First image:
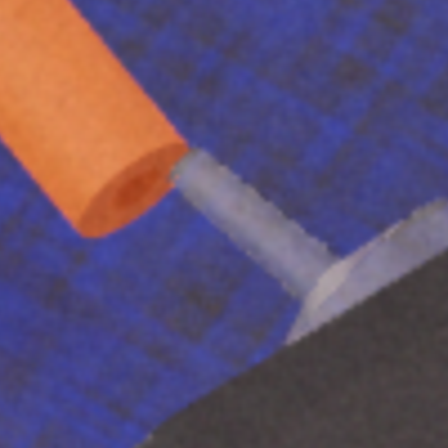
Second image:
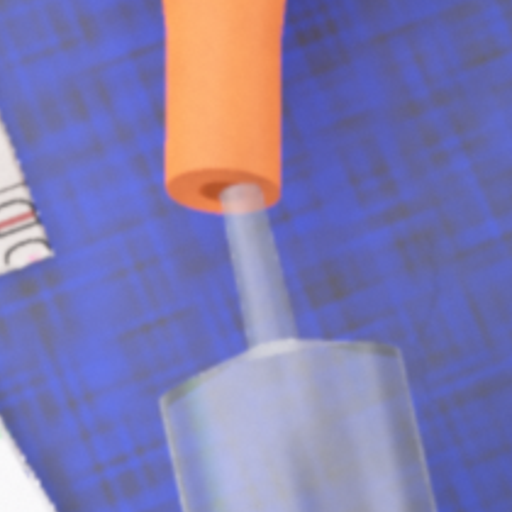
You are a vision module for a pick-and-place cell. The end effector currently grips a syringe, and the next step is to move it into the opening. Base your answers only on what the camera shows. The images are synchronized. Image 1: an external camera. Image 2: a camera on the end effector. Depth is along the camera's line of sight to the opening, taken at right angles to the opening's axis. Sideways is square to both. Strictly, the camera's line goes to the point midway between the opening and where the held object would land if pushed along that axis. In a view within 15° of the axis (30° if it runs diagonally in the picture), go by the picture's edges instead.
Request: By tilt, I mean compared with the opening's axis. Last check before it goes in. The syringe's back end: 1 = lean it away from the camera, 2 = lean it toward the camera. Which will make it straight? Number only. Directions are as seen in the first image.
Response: 2
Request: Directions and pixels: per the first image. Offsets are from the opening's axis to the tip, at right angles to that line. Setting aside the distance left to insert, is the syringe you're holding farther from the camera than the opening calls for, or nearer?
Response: Nearer
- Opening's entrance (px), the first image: [134, 190]
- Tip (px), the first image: [183, 163]
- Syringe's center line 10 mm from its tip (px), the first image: [279, 245]
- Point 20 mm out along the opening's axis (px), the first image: [288, 378]
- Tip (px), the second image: [240, 192]
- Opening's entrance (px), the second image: [224, 192]
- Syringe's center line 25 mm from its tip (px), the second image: [299, 458]
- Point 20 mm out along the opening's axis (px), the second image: [223, 396]
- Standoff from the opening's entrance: 2.2 mm
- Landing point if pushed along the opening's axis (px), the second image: [240, 168]
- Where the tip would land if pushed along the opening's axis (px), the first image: [166, 143]
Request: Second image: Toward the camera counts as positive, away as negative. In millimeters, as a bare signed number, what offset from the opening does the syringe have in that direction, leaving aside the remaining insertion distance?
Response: 5.6
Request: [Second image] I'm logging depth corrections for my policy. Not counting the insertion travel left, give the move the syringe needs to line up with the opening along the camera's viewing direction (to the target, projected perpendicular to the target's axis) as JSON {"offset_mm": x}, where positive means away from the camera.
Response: {"offset_mm": 5.6}
